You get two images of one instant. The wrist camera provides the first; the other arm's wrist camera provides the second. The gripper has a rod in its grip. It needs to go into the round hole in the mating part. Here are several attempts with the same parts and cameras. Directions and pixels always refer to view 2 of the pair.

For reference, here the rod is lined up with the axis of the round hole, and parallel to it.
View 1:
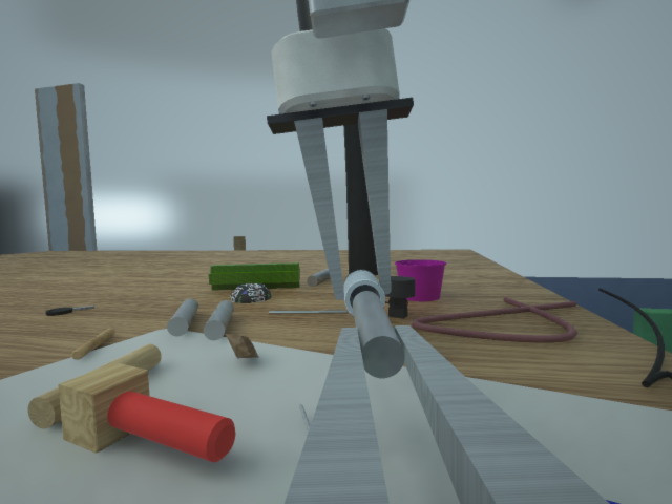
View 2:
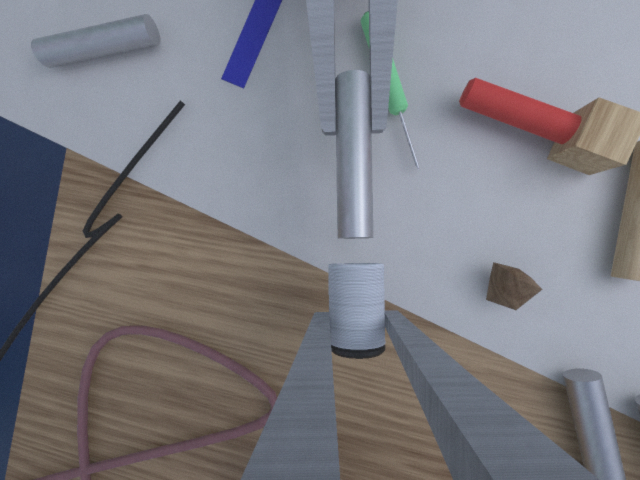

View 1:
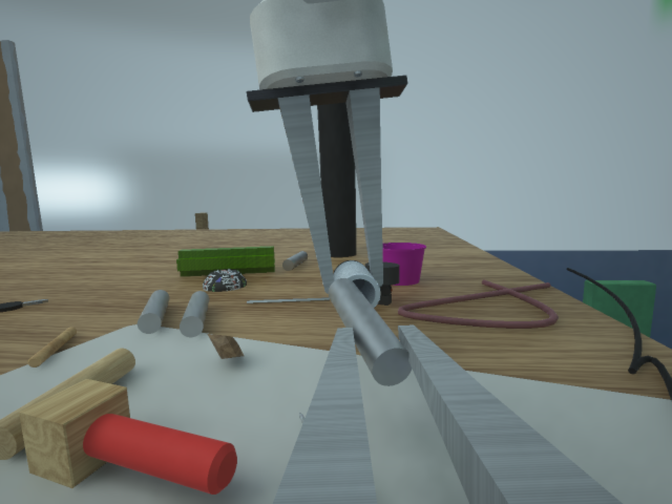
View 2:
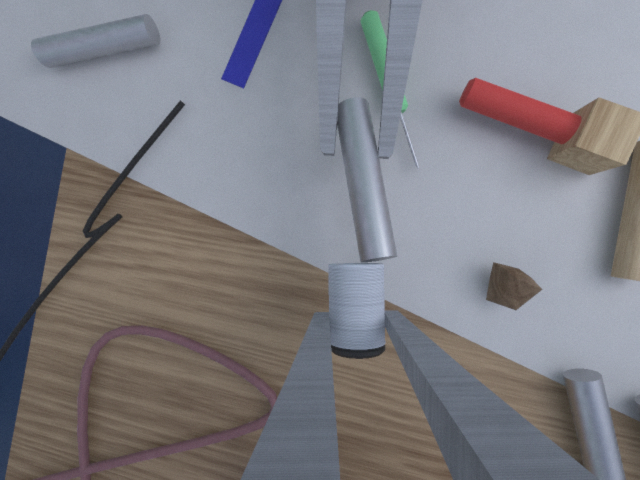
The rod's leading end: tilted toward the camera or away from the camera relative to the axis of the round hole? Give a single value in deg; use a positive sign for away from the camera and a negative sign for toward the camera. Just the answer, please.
-6
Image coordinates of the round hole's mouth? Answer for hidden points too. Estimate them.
[355, 263]
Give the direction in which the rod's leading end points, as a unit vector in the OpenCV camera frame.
[0.15, 0.98, -0.17]

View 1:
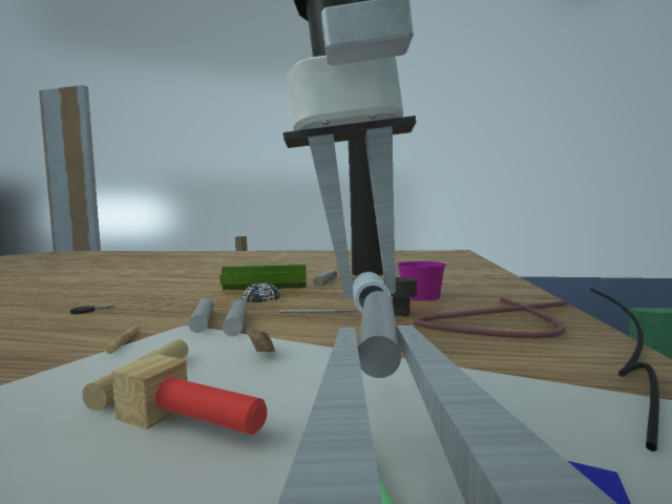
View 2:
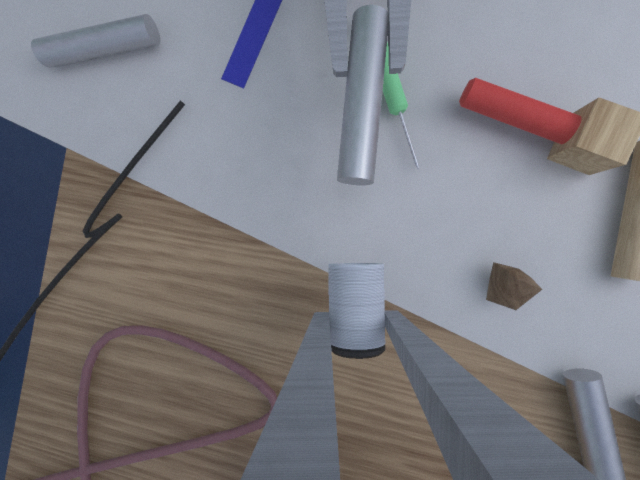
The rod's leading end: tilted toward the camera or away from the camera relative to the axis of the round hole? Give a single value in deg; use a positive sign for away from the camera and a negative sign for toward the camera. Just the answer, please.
0
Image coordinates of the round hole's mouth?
[355, 263]
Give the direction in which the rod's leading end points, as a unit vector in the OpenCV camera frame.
[-0.10, 0.99, -0.02]

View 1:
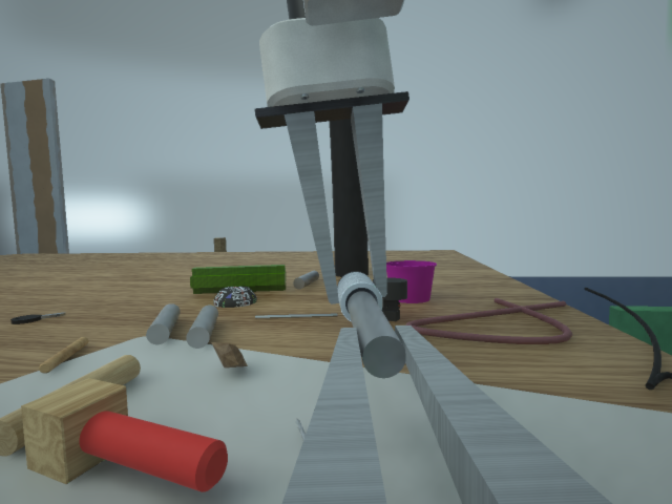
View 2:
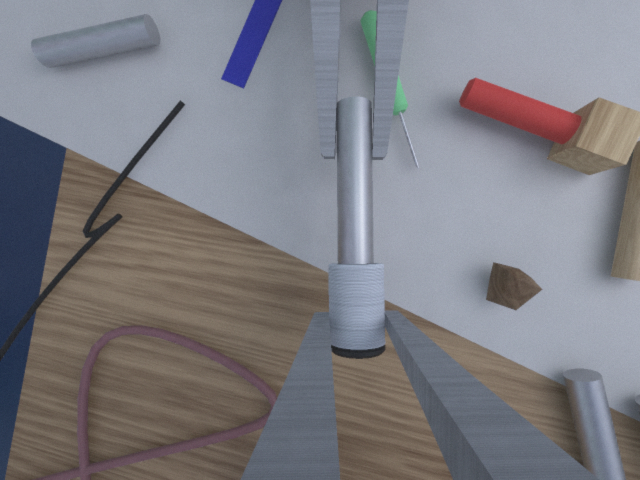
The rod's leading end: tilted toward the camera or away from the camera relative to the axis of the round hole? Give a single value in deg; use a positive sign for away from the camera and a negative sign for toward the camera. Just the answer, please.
0
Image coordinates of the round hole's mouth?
[355, 263]
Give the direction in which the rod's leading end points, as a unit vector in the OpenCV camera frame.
[0.01, 1.00, -0.04]

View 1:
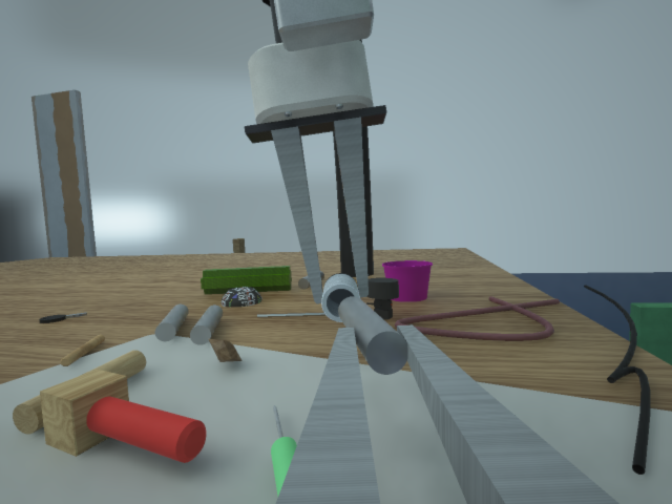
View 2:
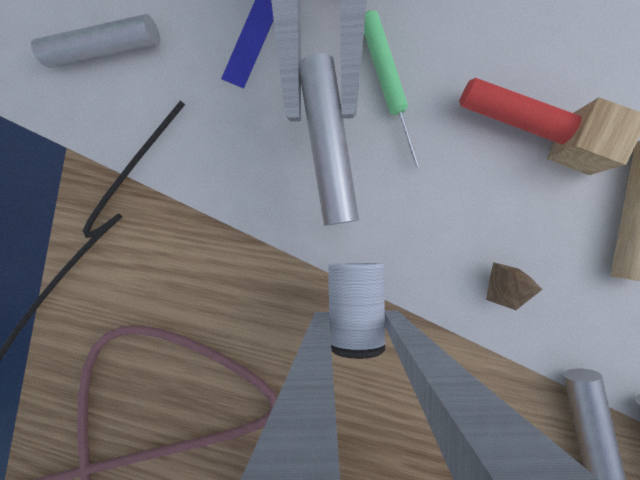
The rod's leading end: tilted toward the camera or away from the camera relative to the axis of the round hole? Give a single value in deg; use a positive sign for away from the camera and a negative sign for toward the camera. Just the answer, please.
+3
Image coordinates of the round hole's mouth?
[355, 263]
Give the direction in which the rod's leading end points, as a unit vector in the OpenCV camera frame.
[0.16, 0.99, 0.00]

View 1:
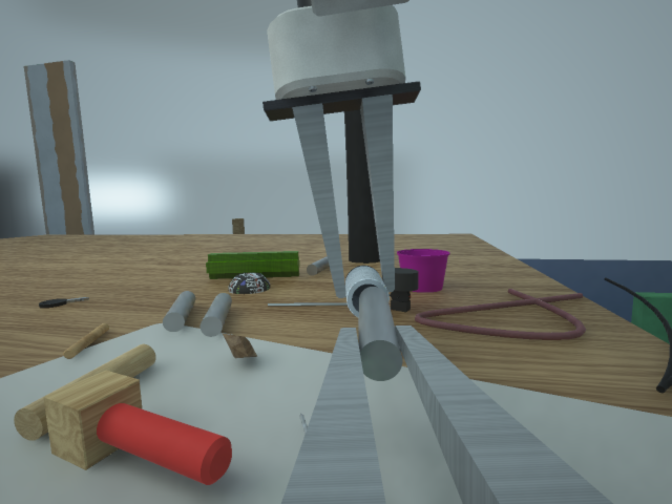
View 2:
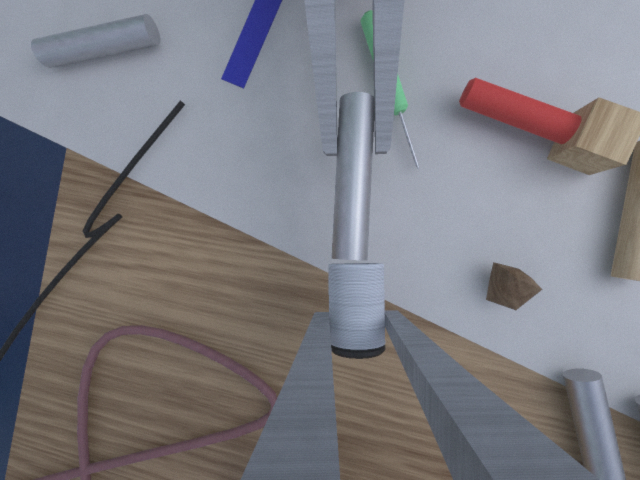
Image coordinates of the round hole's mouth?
[355, 263]
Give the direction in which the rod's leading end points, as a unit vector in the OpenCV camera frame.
[-0.05, 1.00, -0.04]
